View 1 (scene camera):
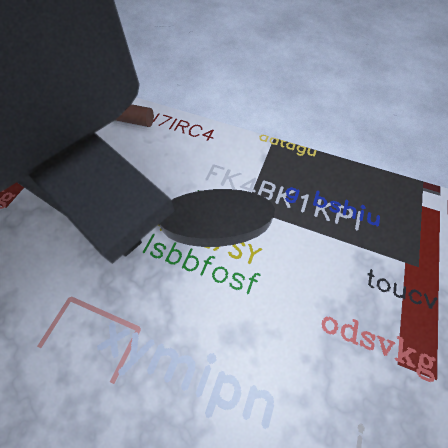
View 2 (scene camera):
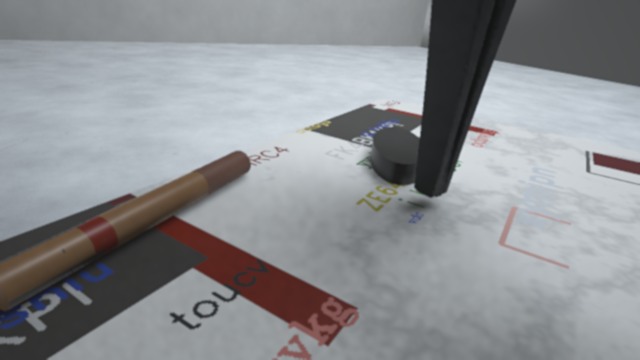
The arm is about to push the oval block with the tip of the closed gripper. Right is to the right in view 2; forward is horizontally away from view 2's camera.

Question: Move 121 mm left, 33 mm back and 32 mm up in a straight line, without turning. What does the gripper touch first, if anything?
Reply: Nothing
